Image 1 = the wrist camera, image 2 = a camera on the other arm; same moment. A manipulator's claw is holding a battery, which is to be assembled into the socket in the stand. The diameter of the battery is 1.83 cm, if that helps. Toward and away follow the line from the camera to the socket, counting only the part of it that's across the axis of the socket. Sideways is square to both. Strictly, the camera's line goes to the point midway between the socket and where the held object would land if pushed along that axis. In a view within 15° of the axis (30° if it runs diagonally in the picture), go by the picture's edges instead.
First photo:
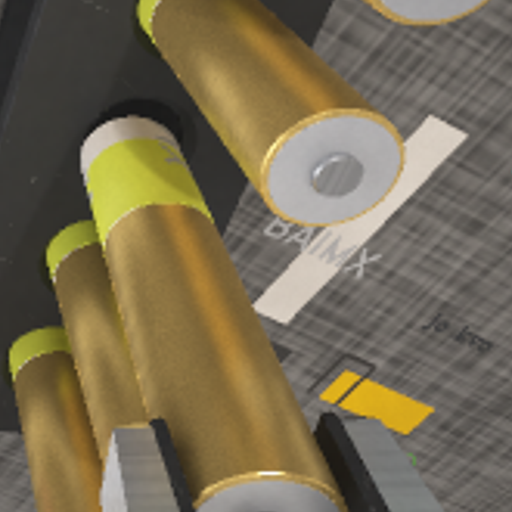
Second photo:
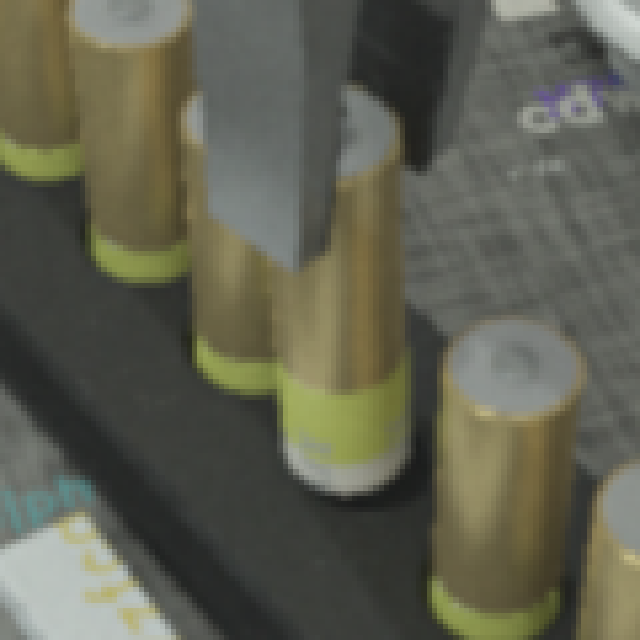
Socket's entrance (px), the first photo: (139, 145)
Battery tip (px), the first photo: (128, 156)
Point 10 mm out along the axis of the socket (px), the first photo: (156, 178)
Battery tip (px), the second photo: (347, 444)
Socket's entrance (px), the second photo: (370, 455)
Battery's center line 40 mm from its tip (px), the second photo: (336, 264)
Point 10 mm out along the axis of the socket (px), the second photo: (371, 411)
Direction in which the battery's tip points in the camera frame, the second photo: [-0.05, 0.63, 0.77]
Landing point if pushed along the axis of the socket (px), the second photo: (347, 466)
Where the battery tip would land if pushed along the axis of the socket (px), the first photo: (120, 140)
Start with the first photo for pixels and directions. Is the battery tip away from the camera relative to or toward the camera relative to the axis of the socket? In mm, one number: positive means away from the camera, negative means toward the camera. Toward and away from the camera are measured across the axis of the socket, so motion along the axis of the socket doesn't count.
-2.9
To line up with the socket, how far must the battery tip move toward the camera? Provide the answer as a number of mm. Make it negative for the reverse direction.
-2.9
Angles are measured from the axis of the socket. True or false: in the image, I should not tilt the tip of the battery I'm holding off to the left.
False
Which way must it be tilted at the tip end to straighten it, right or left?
left
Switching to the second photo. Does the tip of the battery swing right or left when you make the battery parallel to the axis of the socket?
Left
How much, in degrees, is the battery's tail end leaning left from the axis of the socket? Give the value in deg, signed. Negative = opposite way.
+2
